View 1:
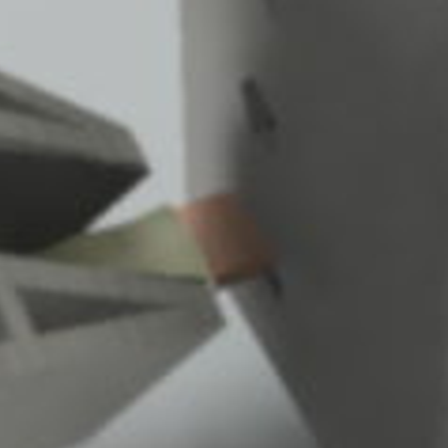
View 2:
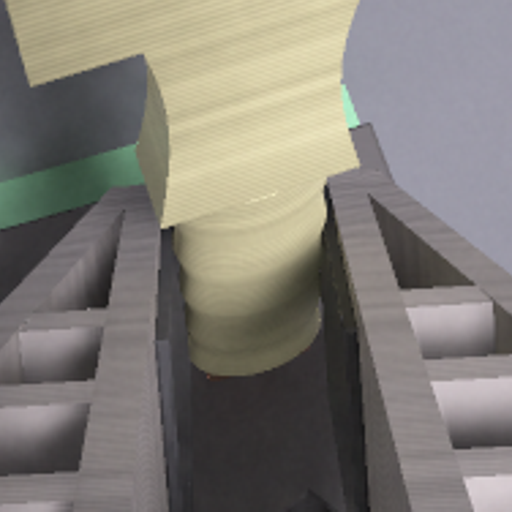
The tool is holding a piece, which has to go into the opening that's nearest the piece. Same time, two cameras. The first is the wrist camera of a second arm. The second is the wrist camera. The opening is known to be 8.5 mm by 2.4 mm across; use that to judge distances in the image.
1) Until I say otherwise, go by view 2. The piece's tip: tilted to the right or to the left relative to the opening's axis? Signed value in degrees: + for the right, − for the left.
0
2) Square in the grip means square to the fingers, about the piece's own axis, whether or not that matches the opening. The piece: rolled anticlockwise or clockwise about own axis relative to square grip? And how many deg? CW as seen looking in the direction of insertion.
15 deg anticlockwise
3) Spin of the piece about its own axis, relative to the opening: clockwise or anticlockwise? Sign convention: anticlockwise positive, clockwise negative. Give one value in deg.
1
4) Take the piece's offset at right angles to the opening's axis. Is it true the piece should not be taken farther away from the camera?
No
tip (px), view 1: (251, 228)
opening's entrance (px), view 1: (259, 258)
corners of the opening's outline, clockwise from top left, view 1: (237, 214), (281, 285), (281, 302), (238, 232)
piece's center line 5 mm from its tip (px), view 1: (198, 248)
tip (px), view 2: (255, 356)
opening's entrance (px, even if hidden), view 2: (237, 312)
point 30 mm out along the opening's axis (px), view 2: (225, 163)
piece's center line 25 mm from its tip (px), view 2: (250, 242)
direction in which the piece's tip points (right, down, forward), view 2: [0.07, 0.55, 0.83]
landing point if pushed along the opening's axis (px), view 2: (255, 359)
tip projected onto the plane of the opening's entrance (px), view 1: (258, 226)
